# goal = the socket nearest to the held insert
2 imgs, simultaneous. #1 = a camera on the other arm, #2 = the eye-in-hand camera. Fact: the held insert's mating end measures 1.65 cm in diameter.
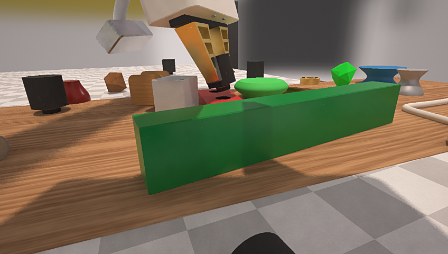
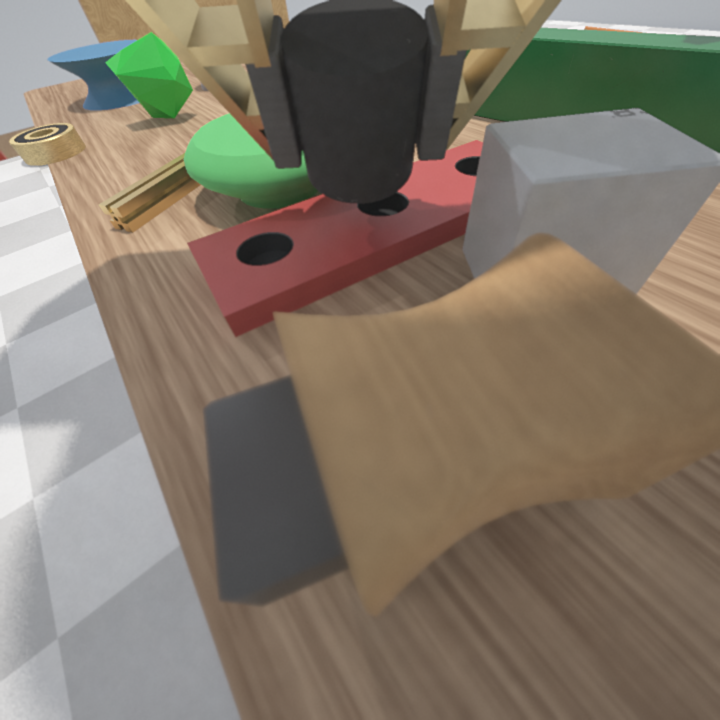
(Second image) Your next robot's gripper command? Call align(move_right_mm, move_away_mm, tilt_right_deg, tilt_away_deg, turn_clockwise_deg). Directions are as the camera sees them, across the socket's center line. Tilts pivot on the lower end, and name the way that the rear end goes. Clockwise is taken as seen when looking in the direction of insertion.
align(7.2, 1.2, -2, 15, 0)
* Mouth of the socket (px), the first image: [223, 97]
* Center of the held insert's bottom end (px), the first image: [223, 90]
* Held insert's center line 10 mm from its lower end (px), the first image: [221, 81]
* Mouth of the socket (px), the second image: [382, 202]
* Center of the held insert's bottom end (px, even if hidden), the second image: [360, 183]
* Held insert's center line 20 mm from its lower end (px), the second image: [357, 119]
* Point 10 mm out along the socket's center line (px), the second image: [382, 172]
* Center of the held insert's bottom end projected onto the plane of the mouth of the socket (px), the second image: [362, 206]
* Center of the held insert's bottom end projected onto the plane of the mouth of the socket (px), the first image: [224, 96]
